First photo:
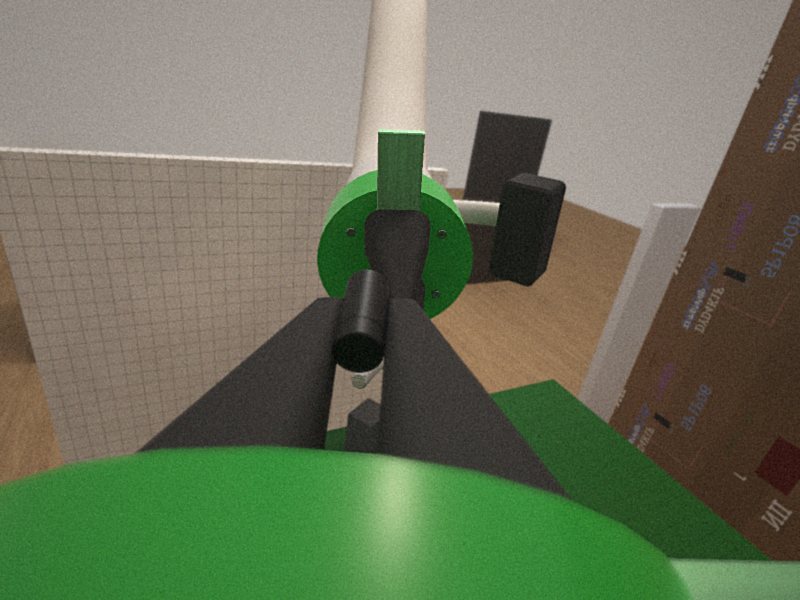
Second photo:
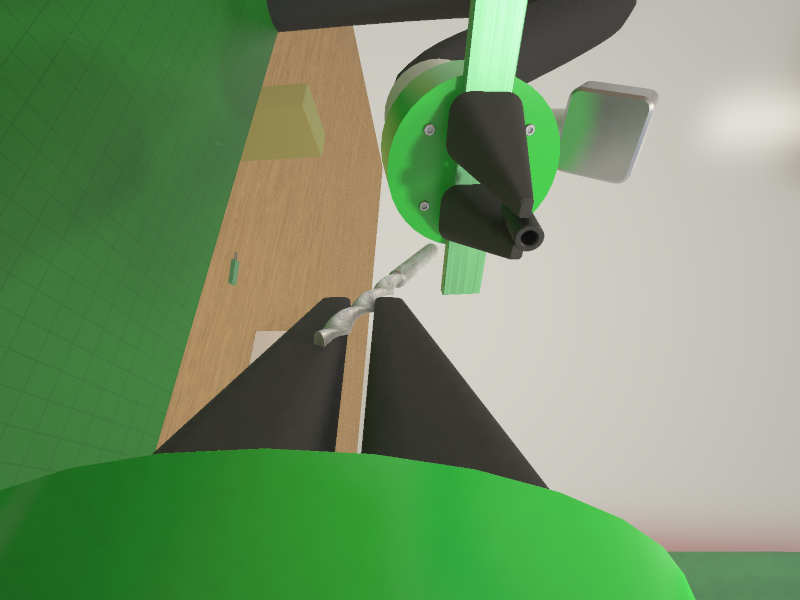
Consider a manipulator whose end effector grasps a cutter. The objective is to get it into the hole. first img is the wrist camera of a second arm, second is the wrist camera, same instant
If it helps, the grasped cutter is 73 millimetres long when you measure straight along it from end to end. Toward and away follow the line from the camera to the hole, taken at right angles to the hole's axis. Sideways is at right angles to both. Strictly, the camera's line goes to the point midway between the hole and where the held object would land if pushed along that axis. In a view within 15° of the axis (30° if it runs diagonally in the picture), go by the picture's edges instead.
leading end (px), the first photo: [358, 381]
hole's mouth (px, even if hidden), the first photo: [367, 287]
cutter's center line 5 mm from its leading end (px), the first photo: [364, 375]
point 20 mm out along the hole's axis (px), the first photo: [373, 250]
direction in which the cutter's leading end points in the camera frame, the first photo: [-0.25, 0.18, -0.95]
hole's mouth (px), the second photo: [529, 238]
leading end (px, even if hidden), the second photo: [431, 250]
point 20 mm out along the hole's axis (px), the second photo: [545, 271]
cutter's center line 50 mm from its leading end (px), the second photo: [370, 301]
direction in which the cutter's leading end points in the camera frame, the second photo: [0.34, -0.32, 0.88]
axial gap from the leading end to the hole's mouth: 0.31 cm
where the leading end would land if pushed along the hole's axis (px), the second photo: [430, 245]
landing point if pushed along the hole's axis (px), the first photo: [357, 389]

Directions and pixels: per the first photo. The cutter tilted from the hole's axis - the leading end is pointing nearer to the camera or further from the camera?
nearer

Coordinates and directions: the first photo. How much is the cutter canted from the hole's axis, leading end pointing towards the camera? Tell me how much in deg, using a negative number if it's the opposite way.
+19

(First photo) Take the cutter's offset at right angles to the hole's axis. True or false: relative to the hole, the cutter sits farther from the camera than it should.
True

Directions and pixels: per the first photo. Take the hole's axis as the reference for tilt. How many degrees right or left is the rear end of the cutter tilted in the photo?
16° right.

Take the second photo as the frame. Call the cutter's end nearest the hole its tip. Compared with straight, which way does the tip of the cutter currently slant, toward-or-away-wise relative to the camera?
Away from the camera

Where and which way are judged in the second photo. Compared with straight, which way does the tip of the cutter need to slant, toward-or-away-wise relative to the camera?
Toward the camera
